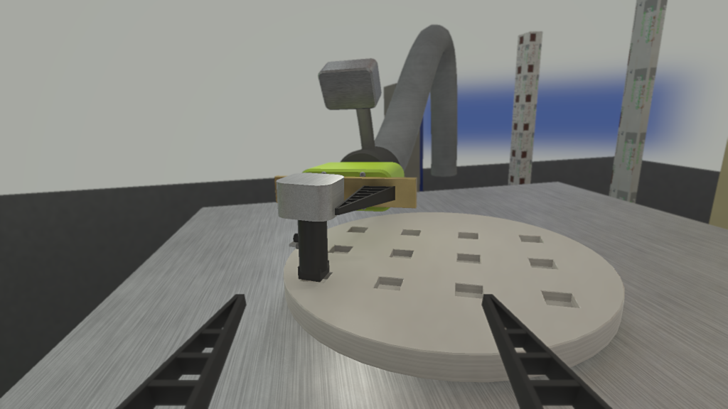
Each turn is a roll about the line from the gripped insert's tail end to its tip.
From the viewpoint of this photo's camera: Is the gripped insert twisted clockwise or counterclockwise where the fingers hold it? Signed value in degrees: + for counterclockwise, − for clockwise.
0.0
